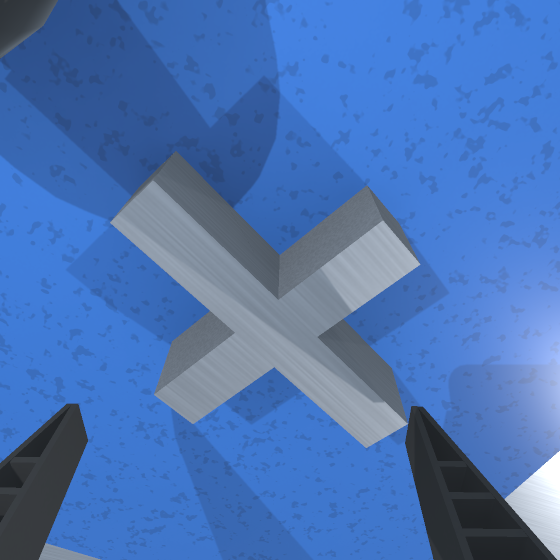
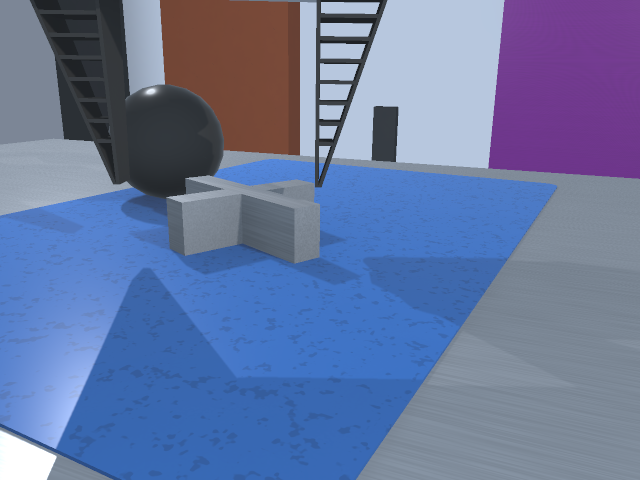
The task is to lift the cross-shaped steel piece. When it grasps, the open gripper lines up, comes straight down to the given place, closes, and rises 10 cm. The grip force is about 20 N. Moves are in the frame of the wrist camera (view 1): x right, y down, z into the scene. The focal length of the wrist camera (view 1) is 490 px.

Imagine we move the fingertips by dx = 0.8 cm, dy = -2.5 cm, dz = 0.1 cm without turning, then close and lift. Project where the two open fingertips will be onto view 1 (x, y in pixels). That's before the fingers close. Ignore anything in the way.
(117, 323) and (439, 325)

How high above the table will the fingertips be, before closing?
1.7 cm

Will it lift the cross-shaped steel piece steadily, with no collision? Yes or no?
Yes
